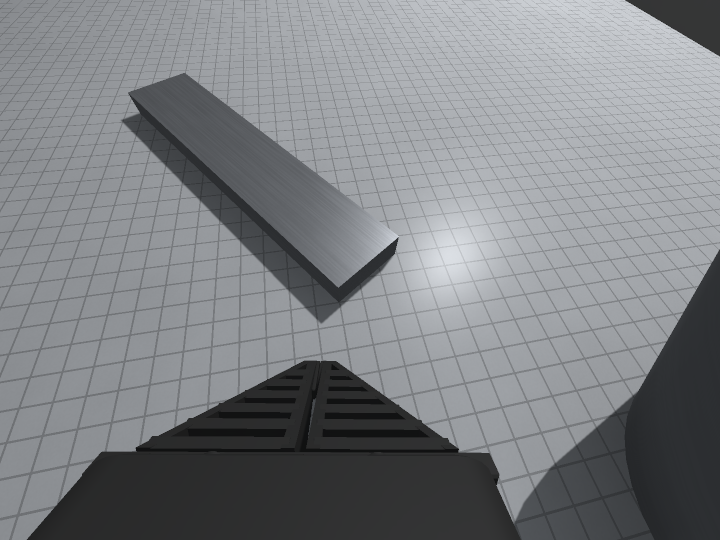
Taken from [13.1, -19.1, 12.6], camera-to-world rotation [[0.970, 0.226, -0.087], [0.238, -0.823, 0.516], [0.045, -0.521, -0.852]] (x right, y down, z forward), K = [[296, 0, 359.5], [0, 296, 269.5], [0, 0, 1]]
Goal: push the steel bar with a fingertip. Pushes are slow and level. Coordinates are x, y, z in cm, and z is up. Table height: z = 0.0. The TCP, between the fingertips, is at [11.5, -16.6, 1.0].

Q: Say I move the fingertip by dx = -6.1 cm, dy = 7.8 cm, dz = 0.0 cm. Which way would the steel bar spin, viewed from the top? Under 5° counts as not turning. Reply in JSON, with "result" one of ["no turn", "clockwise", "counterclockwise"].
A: {"result": "counterclockwise"}

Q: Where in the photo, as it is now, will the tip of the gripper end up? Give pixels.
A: [255, 192]

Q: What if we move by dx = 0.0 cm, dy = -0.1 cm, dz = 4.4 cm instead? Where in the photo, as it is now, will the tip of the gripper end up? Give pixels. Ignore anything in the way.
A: [306, 328]
